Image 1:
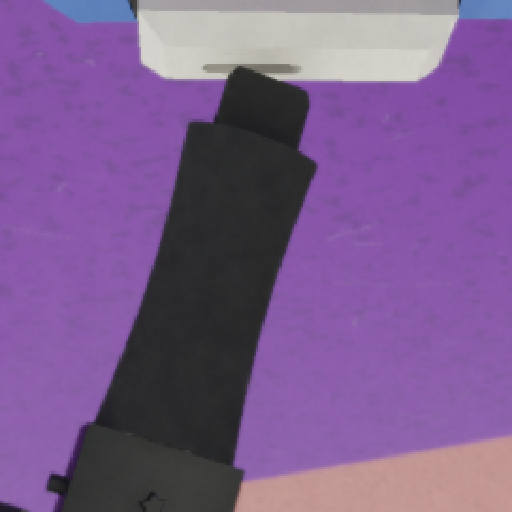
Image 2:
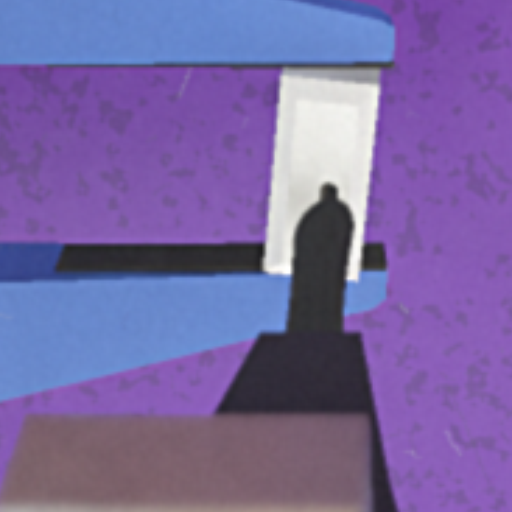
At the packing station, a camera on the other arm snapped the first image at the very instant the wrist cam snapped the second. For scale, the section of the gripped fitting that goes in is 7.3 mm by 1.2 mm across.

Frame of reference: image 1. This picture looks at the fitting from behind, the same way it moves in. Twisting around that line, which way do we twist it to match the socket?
Counterclockwise.
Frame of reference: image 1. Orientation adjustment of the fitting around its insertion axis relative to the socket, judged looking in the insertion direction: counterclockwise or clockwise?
counterclockwise
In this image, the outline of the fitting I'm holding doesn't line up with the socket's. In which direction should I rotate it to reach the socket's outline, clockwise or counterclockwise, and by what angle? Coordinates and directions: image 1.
Counterclockwise, 13.0°.
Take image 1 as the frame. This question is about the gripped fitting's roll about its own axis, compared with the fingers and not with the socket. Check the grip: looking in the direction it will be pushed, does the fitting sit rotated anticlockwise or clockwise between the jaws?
It sits rotated clockwise between the jaws.
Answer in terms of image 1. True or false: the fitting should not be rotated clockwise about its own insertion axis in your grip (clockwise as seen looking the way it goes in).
True
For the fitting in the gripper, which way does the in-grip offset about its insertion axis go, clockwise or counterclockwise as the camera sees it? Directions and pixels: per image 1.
clockwise
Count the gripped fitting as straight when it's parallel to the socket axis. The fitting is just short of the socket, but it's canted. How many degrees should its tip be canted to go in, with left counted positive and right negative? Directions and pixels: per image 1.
+15.8°
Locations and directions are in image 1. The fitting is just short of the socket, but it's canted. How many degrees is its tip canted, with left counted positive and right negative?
-15.8°
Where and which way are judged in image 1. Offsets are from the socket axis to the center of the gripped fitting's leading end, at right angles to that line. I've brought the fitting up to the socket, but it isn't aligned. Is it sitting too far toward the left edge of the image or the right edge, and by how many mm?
The right edge, 1.7 mm
